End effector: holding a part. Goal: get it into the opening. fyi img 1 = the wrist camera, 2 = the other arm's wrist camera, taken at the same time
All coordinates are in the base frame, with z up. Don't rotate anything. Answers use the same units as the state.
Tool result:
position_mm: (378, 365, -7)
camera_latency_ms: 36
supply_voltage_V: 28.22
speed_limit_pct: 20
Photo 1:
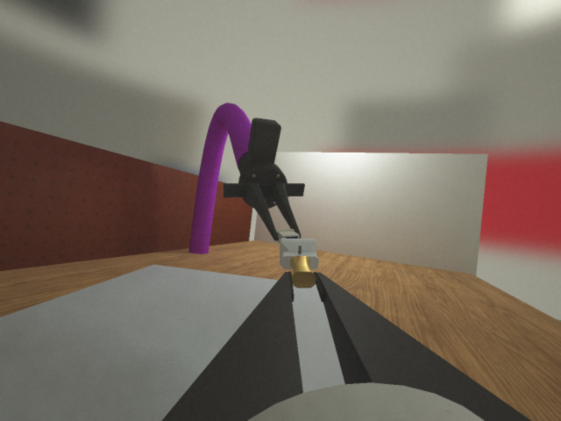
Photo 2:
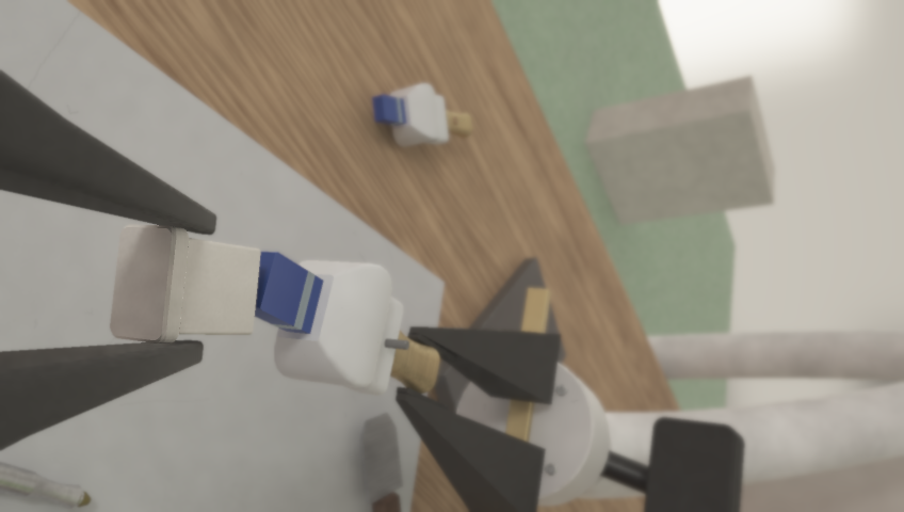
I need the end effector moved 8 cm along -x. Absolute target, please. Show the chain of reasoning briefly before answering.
Now at (378, 365, -7)
Move by (-80, 0, 0)
x: 378 - 80 = 298
y: 365 + 0 = 365
z: -7 + 0 = -7
=> (298, 365, -7)

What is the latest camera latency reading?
36 ms
